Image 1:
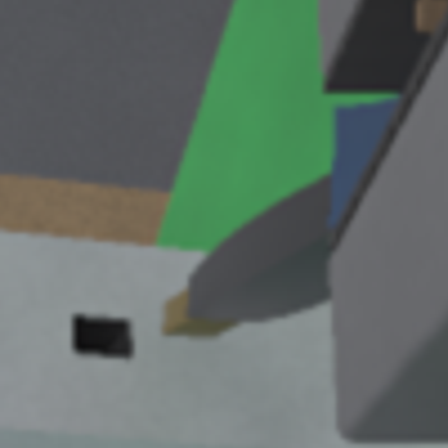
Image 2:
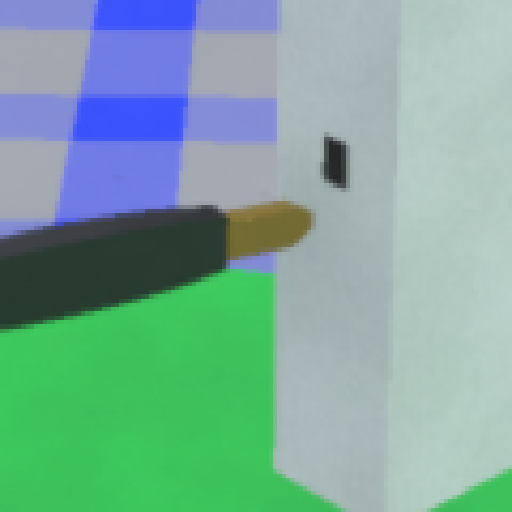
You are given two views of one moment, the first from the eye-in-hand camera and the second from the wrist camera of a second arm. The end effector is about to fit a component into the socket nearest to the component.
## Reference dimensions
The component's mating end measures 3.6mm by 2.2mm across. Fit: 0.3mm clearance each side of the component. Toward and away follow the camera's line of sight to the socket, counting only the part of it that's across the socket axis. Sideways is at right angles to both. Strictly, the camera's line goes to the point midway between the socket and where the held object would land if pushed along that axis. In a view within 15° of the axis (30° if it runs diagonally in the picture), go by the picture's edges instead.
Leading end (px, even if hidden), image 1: (177, 326)
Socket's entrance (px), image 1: (102, 336)
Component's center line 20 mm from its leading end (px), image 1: (293, 260)
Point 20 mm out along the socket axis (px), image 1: (217, 203)
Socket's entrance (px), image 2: (335, 162)
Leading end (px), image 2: (310, 218)
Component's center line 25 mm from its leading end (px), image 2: (43, 275)
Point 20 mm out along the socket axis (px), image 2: (155, 233)
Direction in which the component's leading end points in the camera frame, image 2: [0.86, -0.17, 0.47]
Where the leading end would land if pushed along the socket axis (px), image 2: (334, 208)
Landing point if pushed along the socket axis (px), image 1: (162, 343)
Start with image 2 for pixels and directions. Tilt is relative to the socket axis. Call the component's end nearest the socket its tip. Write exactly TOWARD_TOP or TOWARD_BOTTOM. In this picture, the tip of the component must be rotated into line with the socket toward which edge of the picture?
TOWARD_TOP
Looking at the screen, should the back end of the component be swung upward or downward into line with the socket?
downward
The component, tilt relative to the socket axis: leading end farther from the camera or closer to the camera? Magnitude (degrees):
Closer, 9 deg
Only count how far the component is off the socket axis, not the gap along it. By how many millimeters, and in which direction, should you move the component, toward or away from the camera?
2.5 mm toward the camera
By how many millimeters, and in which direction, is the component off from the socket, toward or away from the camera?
2.5 mm away from the camera
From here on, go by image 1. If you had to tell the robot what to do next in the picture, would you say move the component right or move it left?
I'd say move it left.
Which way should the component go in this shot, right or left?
It should go left.
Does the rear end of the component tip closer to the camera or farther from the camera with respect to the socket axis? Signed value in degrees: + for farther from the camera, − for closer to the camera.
-11
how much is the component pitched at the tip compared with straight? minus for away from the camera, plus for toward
-11°
